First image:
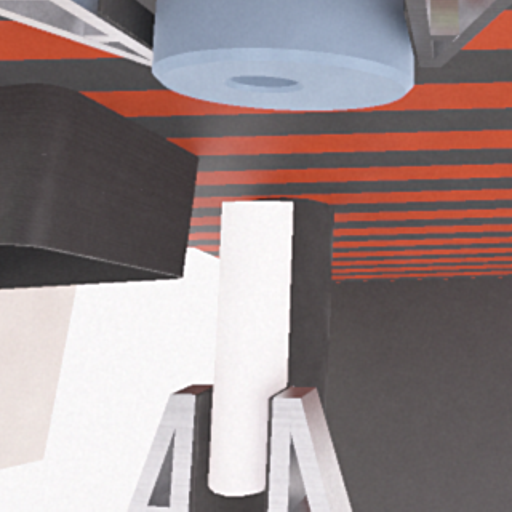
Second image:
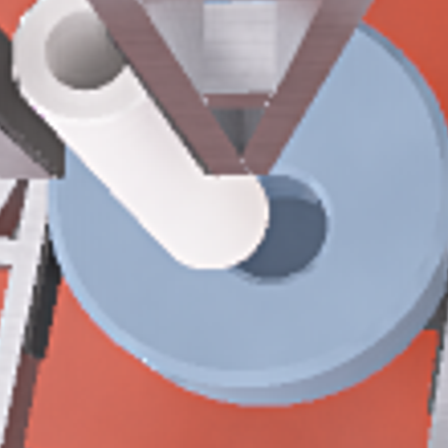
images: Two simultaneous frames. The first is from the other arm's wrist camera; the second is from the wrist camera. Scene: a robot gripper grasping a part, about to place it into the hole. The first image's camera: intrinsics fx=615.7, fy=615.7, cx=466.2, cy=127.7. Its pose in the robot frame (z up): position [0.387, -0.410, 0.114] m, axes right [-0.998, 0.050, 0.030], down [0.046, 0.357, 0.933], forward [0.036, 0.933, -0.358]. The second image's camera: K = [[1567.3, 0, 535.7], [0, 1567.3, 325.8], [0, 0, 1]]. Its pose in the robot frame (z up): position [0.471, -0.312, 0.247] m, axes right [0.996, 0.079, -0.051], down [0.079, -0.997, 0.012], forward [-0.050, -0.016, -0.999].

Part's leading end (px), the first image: [258, 202]
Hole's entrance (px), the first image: [264, 84]
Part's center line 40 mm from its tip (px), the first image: [248, 444]
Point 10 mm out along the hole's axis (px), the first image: [261, 137]
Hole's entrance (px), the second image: [271, 224]
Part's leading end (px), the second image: [211, 214]
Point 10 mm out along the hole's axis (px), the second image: [257, 200]
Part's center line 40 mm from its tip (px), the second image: [107, 76]
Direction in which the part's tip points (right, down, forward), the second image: [0.00, 0.20, 0.98]
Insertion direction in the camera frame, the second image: [0.00, 0.20, 0.98]
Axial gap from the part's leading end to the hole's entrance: 22.4 mm
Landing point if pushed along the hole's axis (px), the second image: [250, 266]
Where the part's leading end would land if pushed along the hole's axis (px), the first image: [263, 78]

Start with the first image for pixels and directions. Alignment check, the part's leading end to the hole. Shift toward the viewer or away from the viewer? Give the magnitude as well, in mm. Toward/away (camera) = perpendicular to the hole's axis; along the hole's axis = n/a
Away, 5.6 mm

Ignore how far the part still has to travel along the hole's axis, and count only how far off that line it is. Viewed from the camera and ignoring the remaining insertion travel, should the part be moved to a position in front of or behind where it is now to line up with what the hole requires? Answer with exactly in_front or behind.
behind

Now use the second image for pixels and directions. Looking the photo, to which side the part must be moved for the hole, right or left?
Right

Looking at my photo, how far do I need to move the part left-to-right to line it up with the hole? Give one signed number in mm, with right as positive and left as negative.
+2.3 mm
